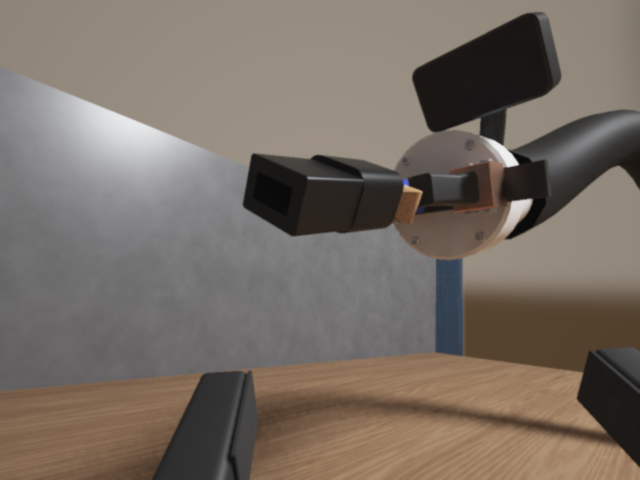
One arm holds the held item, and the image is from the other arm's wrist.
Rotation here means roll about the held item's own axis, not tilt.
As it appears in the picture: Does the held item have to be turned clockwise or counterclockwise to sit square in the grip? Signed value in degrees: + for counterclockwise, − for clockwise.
28
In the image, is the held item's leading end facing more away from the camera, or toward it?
Toward
